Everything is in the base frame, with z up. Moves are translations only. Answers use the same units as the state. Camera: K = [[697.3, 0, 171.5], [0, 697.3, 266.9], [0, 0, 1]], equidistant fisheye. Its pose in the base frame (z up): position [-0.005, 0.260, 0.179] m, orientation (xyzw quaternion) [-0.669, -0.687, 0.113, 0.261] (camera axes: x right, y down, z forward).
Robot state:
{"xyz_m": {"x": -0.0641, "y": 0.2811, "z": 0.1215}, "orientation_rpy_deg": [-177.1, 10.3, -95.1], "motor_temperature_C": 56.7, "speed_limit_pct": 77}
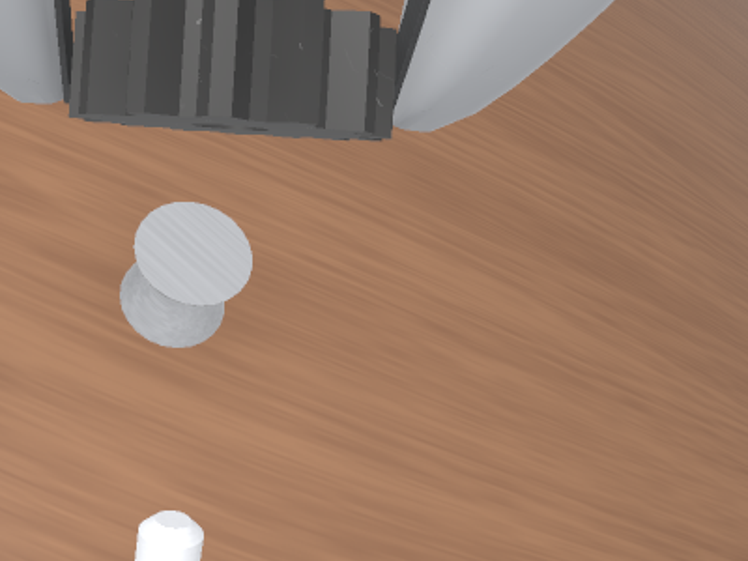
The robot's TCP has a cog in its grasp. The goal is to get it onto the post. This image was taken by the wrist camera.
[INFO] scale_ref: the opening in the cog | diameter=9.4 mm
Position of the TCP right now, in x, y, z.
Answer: {"x": -0.0641, "y": 0.2811, "z": 0.1215}
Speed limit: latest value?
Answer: 77%
